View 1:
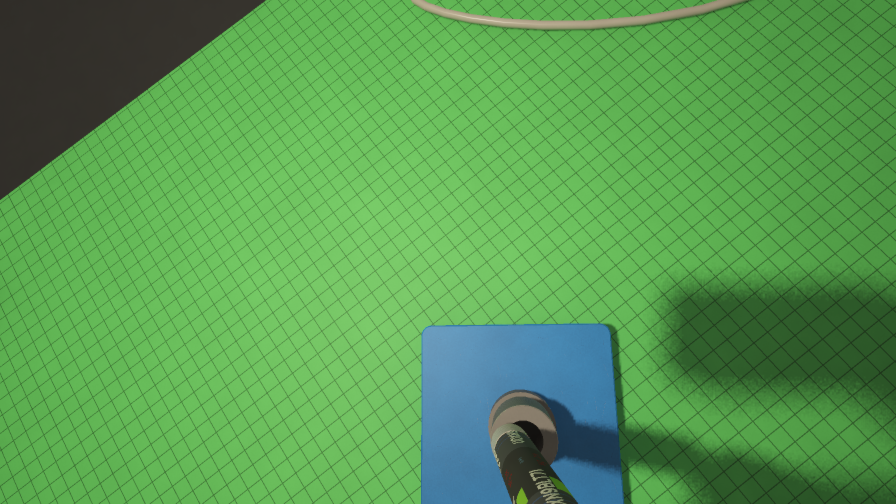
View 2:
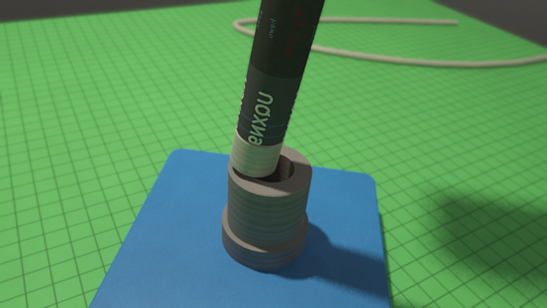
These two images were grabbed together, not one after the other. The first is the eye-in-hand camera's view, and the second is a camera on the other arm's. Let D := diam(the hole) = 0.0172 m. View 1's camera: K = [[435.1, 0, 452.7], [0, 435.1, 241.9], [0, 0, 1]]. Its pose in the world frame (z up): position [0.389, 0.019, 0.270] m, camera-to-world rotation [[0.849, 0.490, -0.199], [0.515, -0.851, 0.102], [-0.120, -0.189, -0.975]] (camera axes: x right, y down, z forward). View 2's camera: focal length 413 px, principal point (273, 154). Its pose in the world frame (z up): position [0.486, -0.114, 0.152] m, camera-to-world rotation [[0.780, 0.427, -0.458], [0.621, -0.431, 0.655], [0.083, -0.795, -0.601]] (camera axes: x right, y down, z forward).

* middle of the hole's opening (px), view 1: (524, 440)
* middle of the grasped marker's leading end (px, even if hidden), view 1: (509, 442)
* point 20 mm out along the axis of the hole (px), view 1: (525, 453)
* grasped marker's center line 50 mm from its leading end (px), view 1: (531, 482)
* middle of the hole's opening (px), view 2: (270, 166)
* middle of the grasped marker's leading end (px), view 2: (252, 163)
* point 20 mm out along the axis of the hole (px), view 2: (275, 119)
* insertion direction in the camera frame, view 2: [-0.08, 0.79, 0.60]
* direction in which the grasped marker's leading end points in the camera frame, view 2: [-0.22, 0.77, 0.60]
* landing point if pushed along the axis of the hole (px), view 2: (252, 165)
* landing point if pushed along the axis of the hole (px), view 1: (509, 442)

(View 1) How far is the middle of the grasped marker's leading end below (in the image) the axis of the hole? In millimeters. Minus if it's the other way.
0.9

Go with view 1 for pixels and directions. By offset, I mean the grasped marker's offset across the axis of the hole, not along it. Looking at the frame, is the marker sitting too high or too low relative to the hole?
Too low

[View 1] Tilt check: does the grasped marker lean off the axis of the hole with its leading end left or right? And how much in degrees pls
left, 8°

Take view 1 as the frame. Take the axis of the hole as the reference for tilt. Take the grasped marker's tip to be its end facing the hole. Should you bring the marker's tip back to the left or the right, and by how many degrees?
The right, 8°

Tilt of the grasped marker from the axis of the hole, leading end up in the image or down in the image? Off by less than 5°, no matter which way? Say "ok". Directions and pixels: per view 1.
ok

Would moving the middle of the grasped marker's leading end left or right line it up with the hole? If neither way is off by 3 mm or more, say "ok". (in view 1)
right

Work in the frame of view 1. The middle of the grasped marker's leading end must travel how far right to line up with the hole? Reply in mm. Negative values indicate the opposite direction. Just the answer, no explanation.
6.4

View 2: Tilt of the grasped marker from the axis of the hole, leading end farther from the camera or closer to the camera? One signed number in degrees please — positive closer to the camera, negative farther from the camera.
-1

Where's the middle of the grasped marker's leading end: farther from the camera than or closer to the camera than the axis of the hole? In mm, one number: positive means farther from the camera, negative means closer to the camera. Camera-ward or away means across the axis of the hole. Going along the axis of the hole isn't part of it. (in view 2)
-0.2
